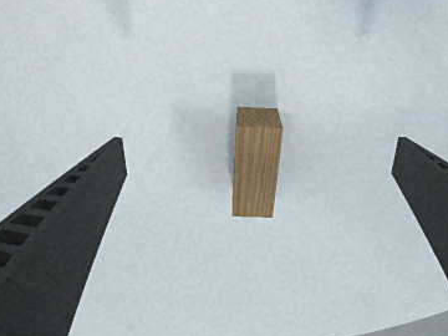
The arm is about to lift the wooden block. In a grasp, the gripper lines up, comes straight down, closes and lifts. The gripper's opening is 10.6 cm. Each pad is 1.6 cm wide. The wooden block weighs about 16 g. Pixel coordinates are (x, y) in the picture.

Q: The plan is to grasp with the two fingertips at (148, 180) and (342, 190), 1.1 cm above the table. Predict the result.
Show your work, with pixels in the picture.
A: Way in: clear.
The fingers overlap it by 1.4 cm from their tips.
Width at the pads: 2.0 cm
Once gripped, the pads press on it head-on.
Weight: about 16 g
Center of mass: (254, 162), 1.7 cm horizontally from the middle of where it's gripped
The pads can hold that.
Answer: It's held firmly, and lifts cleanly.
